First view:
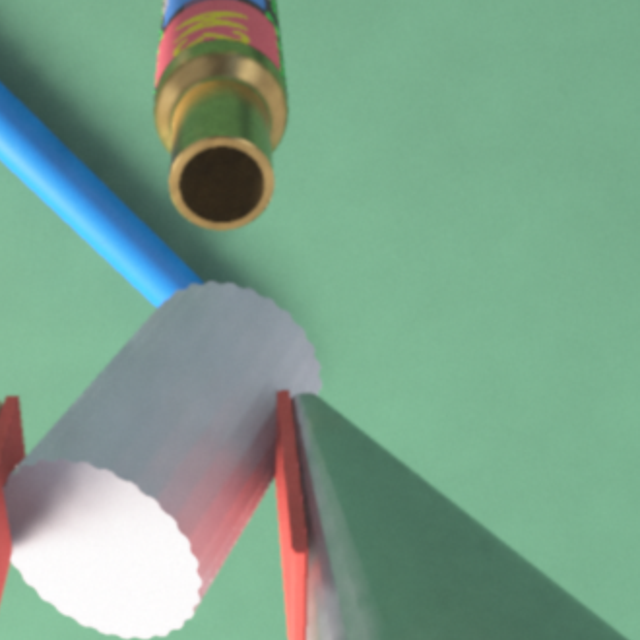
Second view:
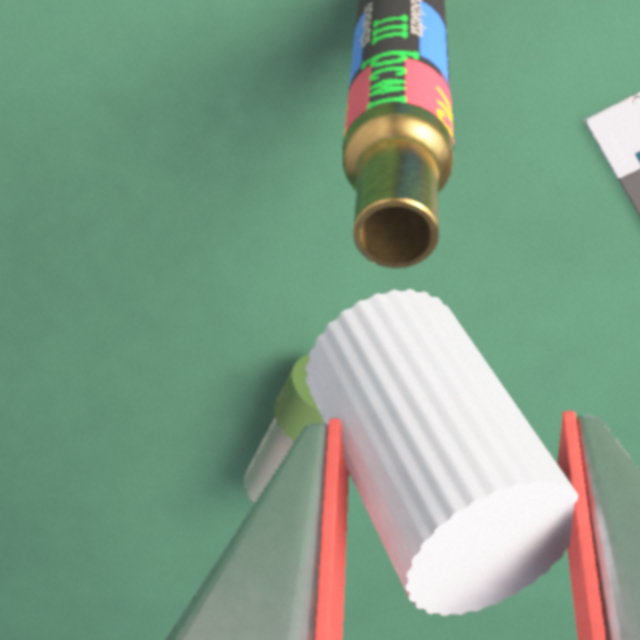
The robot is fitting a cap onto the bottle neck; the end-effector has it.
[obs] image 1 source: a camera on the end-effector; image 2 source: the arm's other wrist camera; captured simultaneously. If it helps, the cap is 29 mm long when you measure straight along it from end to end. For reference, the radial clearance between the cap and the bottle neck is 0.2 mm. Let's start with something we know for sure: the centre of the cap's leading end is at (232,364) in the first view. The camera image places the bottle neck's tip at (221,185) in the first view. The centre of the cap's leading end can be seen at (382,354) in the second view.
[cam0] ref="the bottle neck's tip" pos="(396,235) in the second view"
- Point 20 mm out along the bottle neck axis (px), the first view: (222,277)
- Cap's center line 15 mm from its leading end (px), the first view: (167,453)
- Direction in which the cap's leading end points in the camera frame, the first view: [0.40, -0.54, 0.74]
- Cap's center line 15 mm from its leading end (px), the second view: (436,447)
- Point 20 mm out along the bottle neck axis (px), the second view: (393,330)
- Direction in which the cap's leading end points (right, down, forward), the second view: [-0.39, -0.60, 0.70]
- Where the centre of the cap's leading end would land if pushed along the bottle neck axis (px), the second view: (387,209)
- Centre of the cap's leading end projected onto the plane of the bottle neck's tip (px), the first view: (229,219)
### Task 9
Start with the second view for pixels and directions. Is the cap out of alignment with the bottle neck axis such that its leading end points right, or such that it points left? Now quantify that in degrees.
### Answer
23.2° left
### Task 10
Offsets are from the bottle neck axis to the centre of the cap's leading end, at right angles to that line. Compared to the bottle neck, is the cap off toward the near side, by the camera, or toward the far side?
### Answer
Toward the near side, 4.3 mm.
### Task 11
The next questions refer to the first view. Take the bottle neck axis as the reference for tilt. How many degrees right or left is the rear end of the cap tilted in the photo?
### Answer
23.1° left.
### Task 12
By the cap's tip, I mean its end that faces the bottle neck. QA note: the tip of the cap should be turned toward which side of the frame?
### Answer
Left
